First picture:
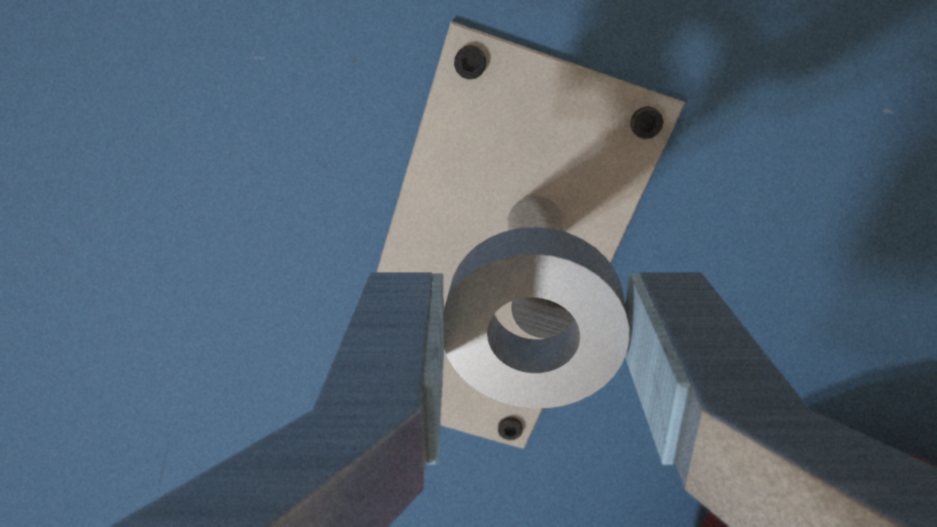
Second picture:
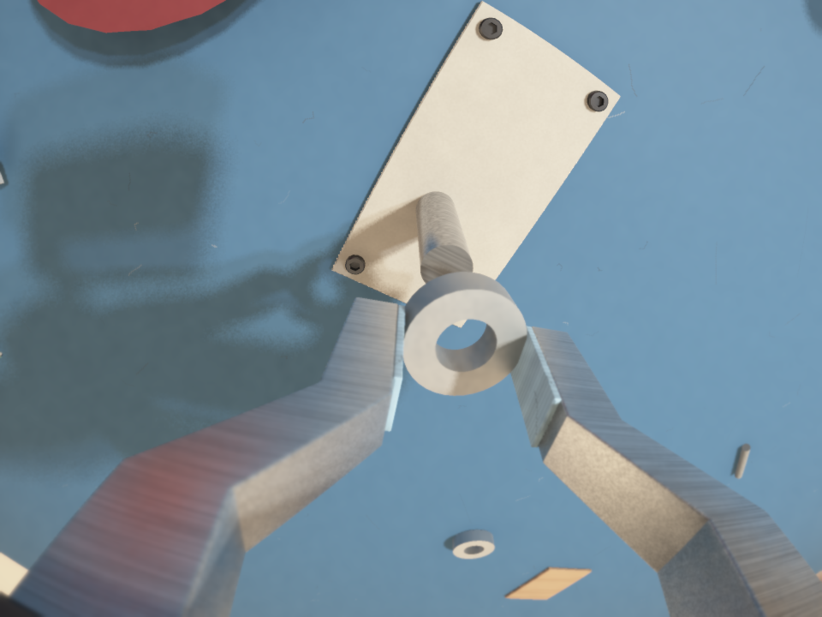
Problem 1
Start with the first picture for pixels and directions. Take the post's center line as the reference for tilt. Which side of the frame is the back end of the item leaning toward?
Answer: Left

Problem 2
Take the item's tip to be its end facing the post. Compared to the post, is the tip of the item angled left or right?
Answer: Right.

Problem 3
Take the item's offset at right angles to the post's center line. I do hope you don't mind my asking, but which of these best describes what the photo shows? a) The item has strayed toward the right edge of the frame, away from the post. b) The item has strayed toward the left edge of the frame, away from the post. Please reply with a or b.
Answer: b

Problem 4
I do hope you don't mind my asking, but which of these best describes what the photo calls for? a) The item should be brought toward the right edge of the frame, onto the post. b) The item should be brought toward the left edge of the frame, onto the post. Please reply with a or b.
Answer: a

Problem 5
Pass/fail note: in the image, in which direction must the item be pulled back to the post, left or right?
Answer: Right

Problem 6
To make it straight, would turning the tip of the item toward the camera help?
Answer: No

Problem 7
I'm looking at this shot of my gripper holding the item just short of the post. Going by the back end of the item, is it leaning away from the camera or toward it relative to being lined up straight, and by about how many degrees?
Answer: Away from the camera, 3°

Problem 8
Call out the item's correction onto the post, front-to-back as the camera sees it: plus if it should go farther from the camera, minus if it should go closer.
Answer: +6.8 mm

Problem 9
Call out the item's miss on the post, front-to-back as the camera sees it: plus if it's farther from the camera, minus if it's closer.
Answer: -6.8 mm

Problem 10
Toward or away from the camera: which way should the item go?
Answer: Away from the camera
